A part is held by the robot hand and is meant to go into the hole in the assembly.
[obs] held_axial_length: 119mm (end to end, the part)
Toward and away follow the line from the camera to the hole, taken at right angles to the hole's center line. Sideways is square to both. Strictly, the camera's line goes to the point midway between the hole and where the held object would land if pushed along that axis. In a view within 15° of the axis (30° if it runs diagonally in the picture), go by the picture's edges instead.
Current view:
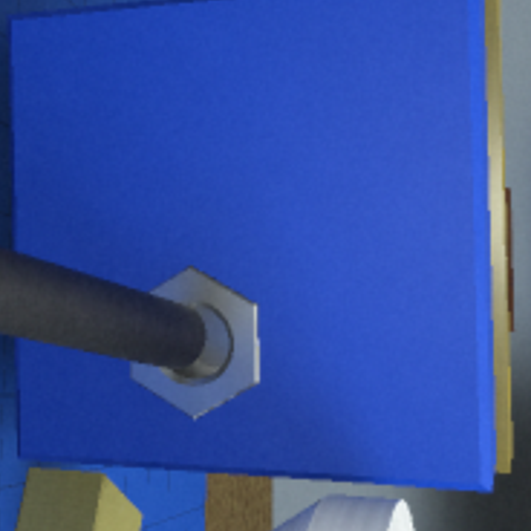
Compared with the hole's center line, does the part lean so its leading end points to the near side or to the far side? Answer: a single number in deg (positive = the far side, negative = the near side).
-6
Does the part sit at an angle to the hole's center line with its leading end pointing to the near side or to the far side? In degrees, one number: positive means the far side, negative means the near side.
-6
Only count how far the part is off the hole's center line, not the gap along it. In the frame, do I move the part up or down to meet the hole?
down
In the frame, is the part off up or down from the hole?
up
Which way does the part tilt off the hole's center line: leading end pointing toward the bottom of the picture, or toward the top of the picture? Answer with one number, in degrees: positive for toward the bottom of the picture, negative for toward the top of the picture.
+16
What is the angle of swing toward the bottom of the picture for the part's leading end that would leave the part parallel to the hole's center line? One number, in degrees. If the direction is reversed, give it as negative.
-16
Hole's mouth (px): (191, 342)
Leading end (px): (176, 336)
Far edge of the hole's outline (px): (158, 354)
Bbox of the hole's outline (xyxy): [156, 305, 227, 379]
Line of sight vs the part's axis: 29°
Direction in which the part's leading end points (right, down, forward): [0.55, 0.22, 0.81]
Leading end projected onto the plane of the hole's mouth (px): (189, 331)
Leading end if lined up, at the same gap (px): (177, 347)
